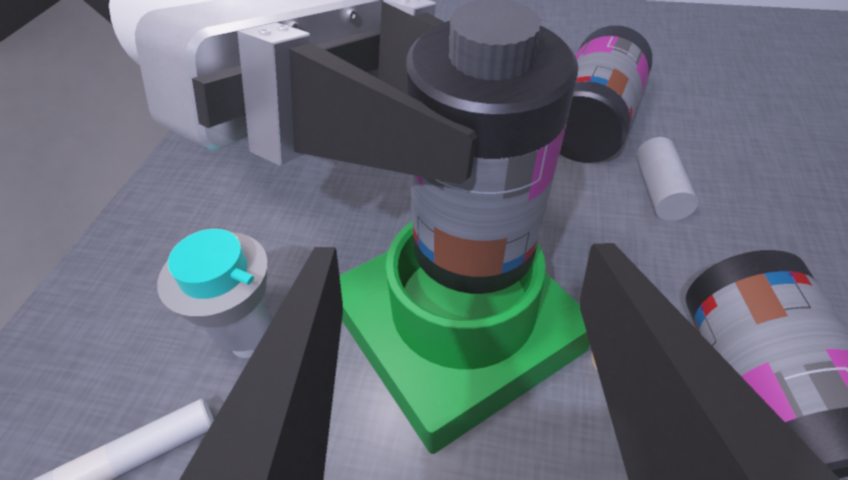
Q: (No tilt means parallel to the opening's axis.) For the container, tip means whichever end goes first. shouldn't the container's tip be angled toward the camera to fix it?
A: yes

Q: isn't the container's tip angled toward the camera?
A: no

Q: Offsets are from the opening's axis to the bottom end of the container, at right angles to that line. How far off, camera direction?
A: 5.9 mm too far from the camera.

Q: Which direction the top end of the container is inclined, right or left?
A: It is inclined to the right.

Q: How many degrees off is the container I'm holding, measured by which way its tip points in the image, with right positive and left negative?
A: -2°

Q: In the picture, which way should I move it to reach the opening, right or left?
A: left

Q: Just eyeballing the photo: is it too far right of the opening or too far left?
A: It's too far right.
